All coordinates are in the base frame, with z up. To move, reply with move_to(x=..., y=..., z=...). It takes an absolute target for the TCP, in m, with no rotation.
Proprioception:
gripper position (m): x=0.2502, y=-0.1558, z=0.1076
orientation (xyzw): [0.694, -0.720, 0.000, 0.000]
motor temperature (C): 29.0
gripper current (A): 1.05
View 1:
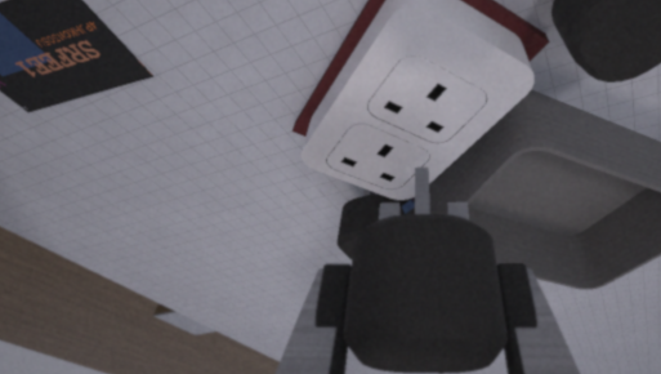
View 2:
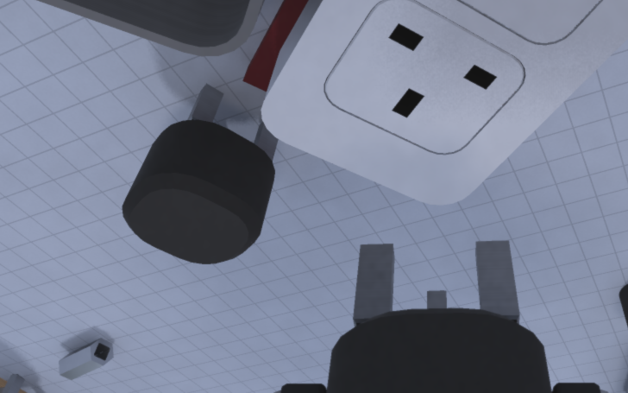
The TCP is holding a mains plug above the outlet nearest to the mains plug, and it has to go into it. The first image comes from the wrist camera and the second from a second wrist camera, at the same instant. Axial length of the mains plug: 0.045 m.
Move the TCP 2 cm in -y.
move_to(x=0.2502, y=-0.1758, z=0.1076)

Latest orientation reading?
[0.694, -0.720, 0.000, 0.000]
